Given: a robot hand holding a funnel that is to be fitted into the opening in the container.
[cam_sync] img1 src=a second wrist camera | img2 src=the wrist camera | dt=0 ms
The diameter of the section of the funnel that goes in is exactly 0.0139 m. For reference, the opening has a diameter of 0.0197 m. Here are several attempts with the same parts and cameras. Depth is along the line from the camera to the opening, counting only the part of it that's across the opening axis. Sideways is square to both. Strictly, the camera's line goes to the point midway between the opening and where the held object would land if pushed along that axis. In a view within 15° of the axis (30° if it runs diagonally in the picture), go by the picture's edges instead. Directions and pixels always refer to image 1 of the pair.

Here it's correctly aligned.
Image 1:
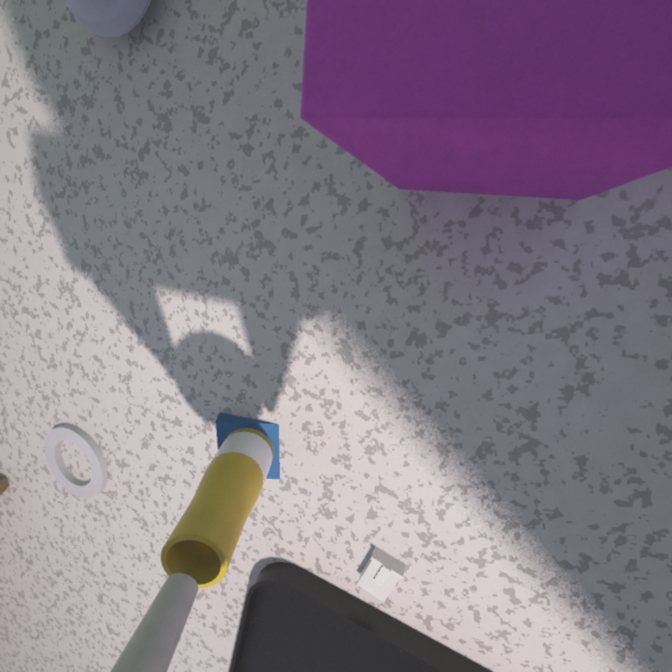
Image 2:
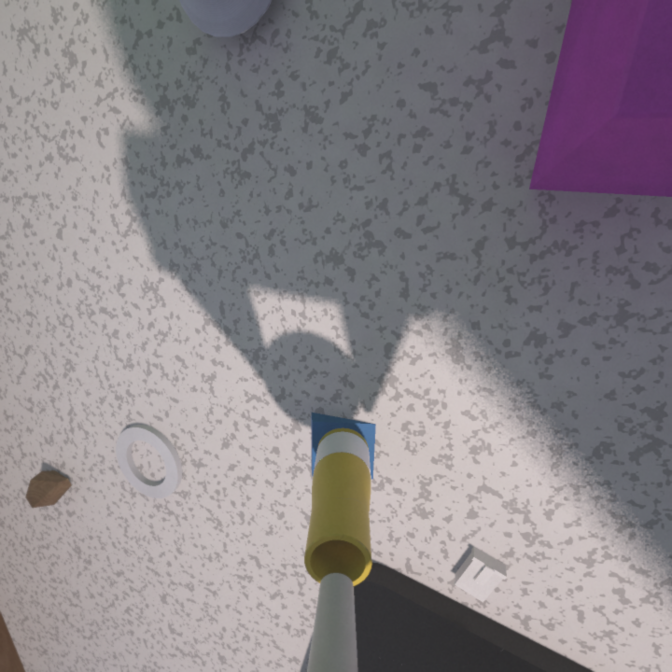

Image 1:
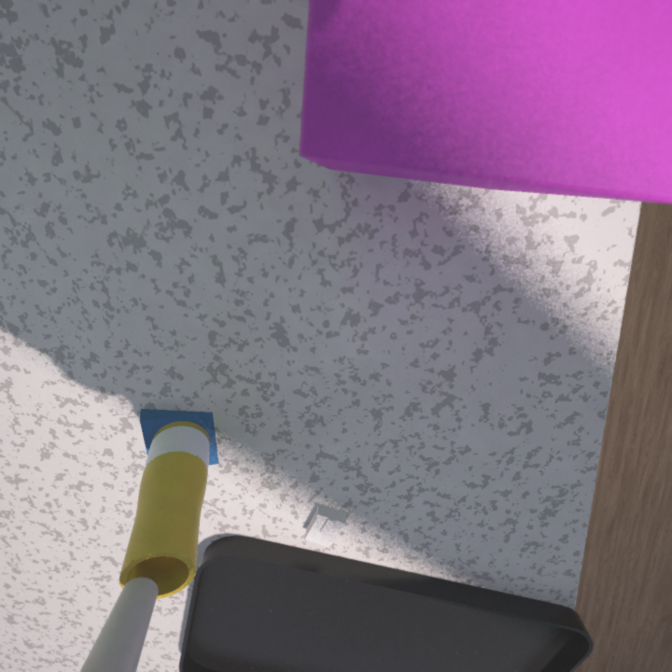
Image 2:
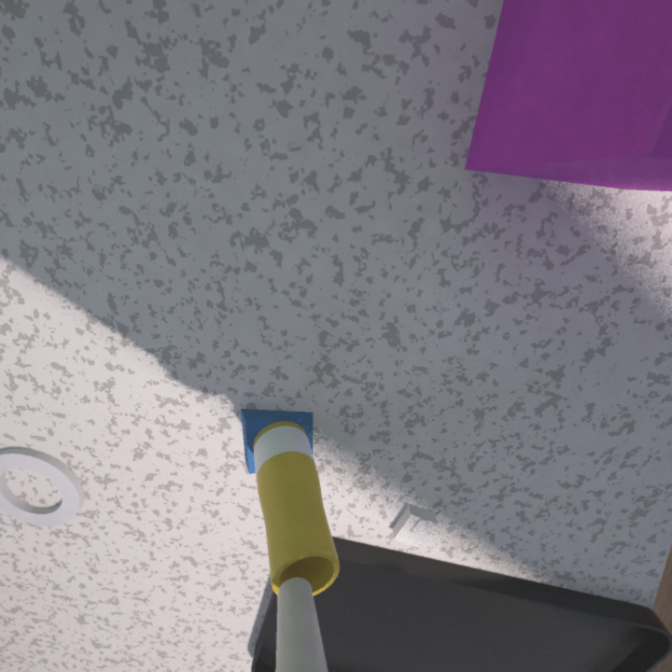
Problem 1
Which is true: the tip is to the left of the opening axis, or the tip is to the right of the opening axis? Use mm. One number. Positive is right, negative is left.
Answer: -5
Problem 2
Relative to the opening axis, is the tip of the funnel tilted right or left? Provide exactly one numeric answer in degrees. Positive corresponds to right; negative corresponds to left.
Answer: 8
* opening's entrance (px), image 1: (158, 576)
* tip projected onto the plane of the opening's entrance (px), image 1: (143, 579)

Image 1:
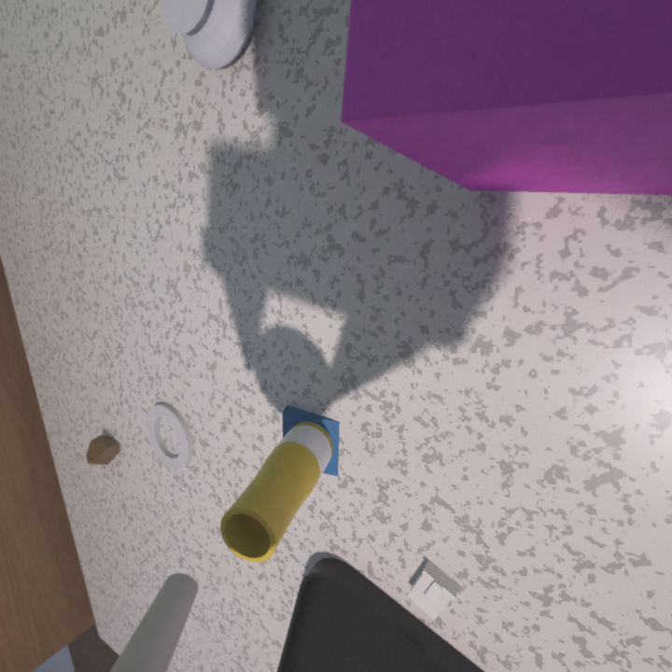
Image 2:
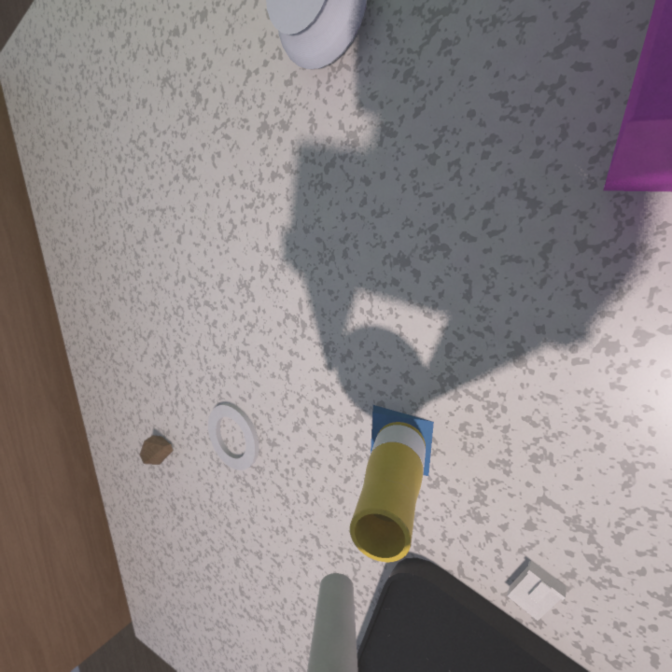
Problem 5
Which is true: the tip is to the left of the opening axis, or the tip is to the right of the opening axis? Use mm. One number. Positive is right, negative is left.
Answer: -8
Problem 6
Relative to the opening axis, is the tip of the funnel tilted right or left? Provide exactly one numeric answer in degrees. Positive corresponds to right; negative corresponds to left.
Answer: -12
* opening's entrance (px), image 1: (246, 536)
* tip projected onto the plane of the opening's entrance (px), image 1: (224, 531)

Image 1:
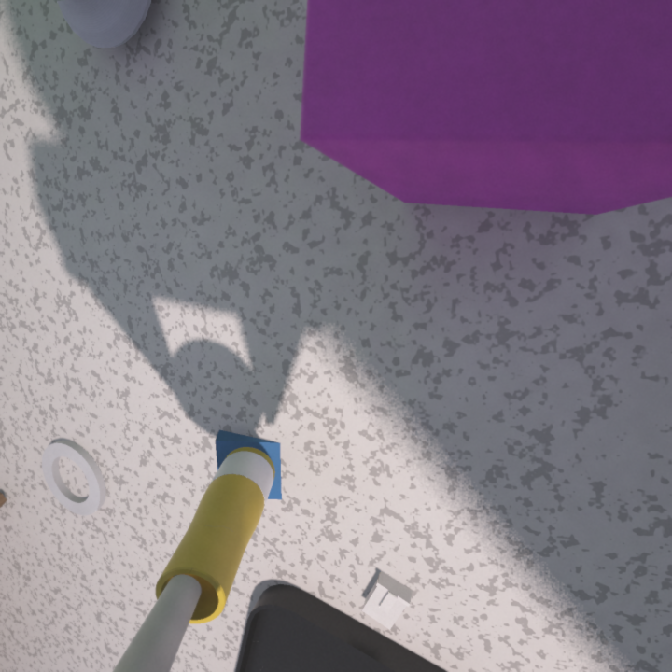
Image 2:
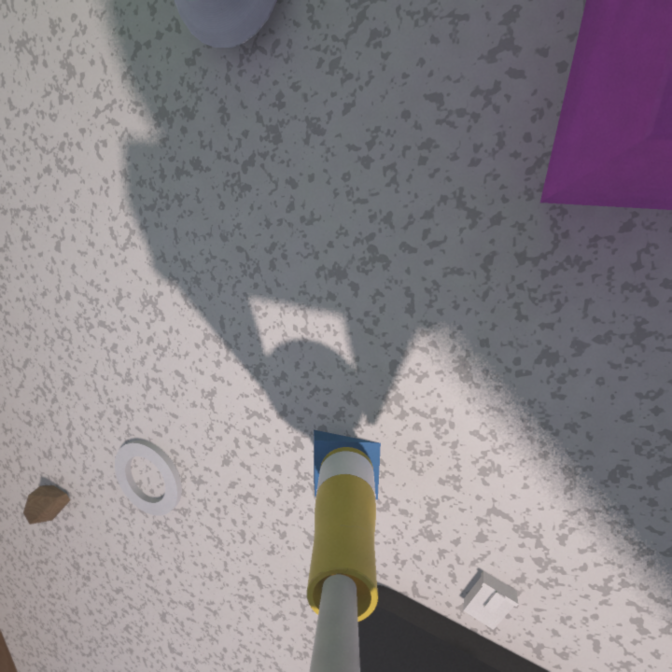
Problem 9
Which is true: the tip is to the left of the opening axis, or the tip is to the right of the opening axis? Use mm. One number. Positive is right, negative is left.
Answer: -3
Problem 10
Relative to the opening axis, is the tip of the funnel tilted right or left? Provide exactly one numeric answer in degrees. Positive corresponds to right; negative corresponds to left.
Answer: 1
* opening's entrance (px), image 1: (189, 597)
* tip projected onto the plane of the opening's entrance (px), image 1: (186, 585)

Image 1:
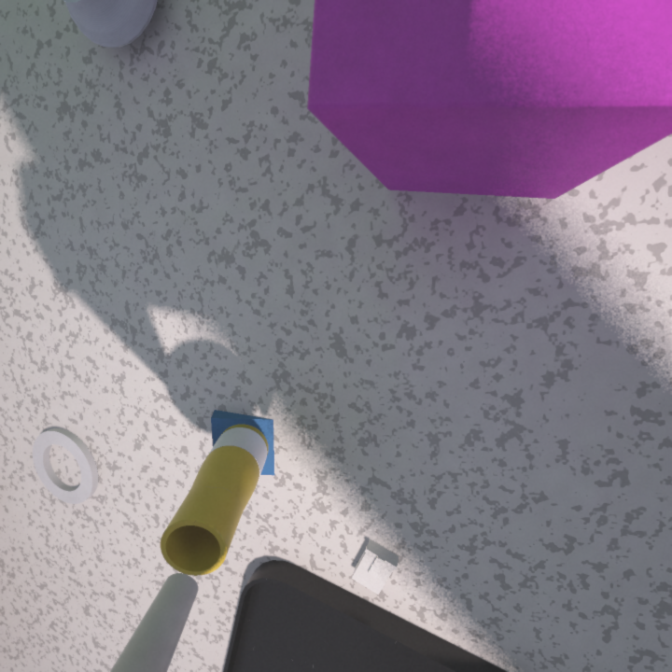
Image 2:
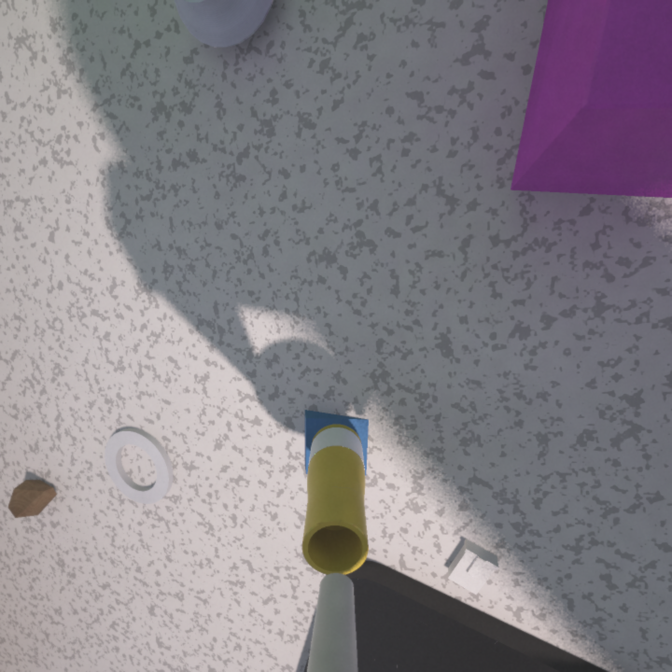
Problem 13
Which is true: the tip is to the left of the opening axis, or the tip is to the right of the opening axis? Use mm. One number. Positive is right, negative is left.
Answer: 2
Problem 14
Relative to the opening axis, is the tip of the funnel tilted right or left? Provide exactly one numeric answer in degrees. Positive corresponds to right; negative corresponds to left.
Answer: 1
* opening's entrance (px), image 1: (193, 548)
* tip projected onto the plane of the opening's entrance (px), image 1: (195, 557)
